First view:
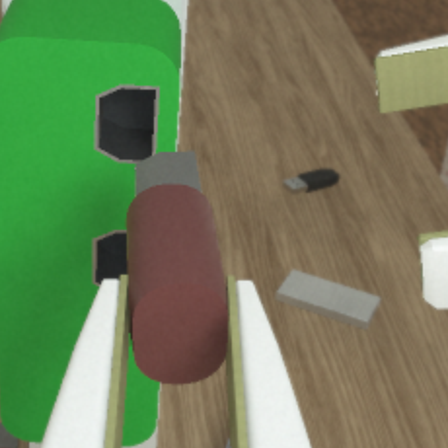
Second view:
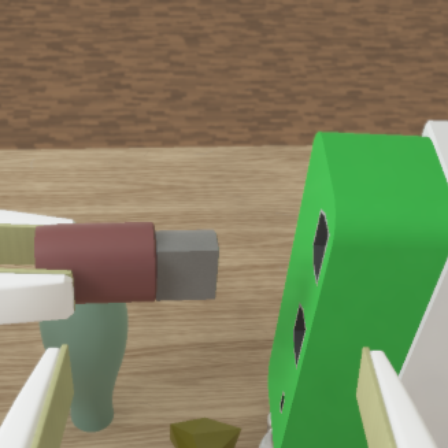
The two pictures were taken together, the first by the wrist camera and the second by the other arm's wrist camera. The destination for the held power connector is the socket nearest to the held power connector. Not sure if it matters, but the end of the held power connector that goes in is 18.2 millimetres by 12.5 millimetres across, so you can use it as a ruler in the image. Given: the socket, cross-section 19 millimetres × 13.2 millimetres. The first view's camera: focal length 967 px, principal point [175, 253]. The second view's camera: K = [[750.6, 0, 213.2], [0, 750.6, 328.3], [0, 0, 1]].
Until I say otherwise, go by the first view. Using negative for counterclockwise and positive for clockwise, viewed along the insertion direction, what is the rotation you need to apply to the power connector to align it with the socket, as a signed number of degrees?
+3°
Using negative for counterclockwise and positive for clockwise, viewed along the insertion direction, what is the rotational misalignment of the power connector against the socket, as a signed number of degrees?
-3°
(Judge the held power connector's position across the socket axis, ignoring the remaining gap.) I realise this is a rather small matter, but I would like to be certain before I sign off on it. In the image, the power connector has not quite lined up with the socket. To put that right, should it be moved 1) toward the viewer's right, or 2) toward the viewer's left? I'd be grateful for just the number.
2
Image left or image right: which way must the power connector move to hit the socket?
Image left
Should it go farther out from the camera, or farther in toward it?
Farther out from the camera, 1.4 mm.
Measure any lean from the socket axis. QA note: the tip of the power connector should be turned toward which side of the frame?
Right
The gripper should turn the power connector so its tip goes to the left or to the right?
So the tip goes to the right.
